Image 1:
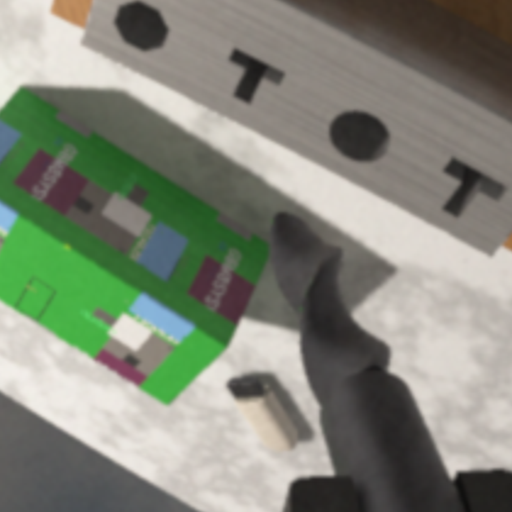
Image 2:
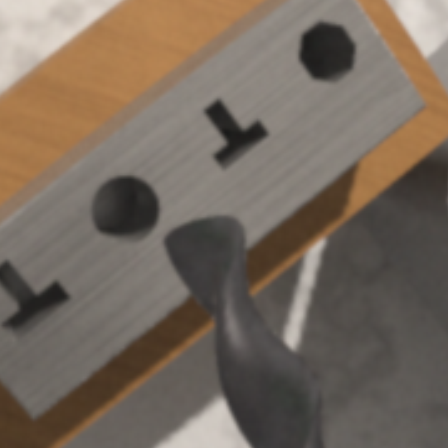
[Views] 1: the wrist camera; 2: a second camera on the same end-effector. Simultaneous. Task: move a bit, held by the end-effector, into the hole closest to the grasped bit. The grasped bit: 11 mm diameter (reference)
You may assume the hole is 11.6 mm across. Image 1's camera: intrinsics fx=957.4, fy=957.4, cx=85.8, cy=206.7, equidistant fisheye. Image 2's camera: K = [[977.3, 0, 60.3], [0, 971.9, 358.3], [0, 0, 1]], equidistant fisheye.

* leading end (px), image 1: [298, 236]
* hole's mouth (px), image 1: [359, 136]
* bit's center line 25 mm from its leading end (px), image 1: [329, 313]
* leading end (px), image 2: [201, 232]
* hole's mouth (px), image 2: [125, 209]
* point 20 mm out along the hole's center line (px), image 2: [149, 224]
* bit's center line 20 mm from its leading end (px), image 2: [247, 334]
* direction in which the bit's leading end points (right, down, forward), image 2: [-0.18, -0.71, 0.68]
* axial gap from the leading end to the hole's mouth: 33 mm
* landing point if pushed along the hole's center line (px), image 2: [153, 207]
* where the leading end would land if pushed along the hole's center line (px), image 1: [346, 117]

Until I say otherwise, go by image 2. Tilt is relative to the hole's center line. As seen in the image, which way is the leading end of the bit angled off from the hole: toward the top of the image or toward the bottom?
top

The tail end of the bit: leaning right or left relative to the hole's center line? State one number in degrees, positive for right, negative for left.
5

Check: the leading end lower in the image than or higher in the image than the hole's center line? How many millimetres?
0 mm
